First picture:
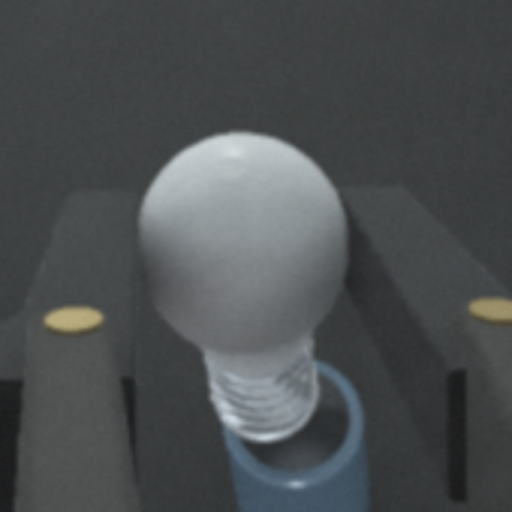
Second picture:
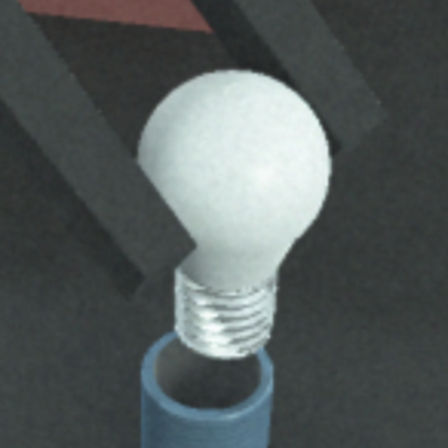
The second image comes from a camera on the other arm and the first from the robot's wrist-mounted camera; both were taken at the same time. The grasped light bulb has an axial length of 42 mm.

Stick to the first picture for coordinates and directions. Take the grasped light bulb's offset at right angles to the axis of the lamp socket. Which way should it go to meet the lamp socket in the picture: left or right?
Right
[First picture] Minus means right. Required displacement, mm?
-3.2 mm
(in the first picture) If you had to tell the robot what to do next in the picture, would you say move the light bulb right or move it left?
I'd say move it right.
